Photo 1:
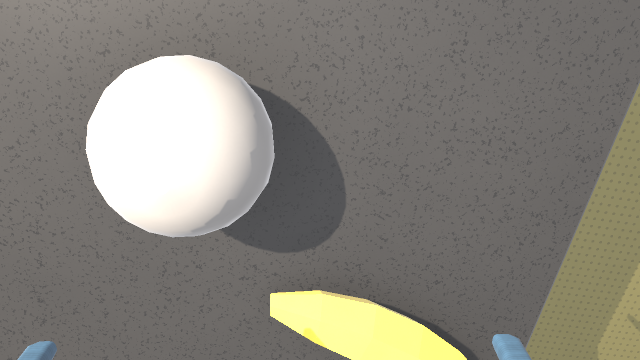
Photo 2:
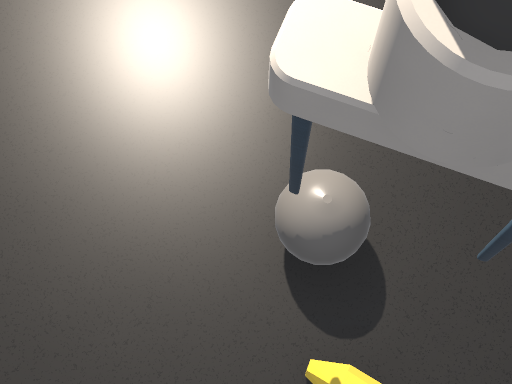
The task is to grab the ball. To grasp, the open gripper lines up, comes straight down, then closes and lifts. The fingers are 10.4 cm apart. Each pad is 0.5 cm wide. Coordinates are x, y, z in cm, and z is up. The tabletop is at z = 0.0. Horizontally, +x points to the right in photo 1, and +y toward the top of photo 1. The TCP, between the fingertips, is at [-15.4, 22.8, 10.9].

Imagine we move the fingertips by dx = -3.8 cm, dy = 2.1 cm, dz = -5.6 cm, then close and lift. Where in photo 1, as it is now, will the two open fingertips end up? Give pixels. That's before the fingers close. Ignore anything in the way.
[4, 171] and [327, 167]

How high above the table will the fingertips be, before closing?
5.3 cm

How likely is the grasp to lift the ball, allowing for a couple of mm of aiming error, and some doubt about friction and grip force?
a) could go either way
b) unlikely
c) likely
b
